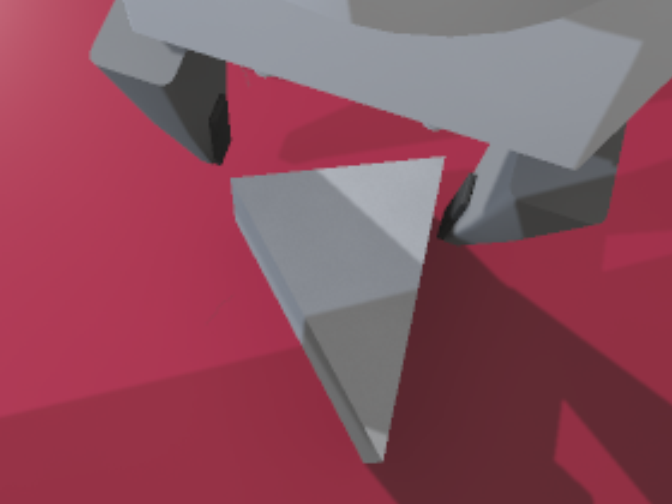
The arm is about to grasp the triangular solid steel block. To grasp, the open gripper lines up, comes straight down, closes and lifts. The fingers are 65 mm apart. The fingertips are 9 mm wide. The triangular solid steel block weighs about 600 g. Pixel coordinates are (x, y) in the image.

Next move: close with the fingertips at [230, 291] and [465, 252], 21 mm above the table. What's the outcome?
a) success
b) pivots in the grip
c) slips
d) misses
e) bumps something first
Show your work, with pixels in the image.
Way in: clear.
The fingers overlap it by 16 mm from their tips.
Width at the pads: 41 mm
Once gripped, the pads press on it about 20° from head-on.
Weight: about 600 g
Center of mass: [344, 274], 0 mm horizontally from the middle of where it's gripped
The pads can hold that.
Answer: a
